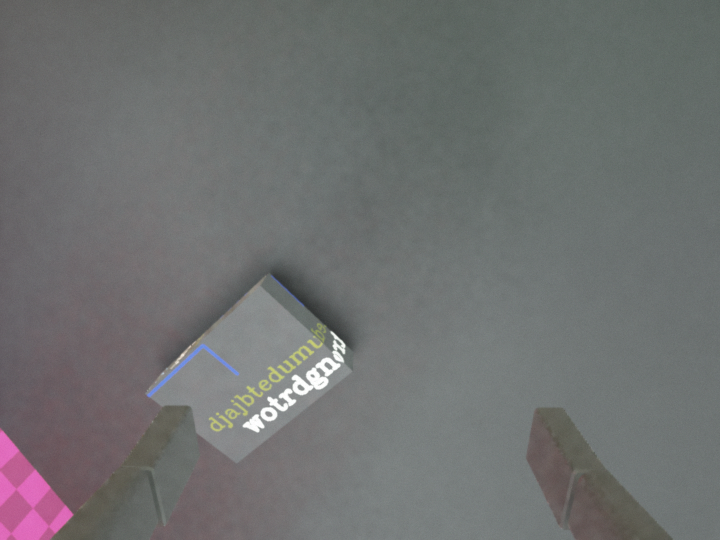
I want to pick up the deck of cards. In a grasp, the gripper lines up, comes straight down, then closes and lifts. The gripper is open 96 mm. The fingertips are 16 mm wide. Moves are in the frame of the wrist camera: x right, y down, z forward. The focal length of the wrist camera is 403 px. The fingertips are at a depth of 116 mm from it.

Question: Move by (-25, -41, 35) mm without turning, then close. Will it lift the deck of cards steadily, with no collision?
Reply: No

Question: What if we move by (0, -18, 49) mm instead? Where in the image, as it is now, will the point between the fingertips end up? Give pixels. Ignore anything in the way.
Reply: (361, 341)

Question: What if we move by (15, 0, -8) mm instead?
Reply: (418, 444)

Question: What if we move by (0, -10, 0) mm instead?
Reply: (362, 399)
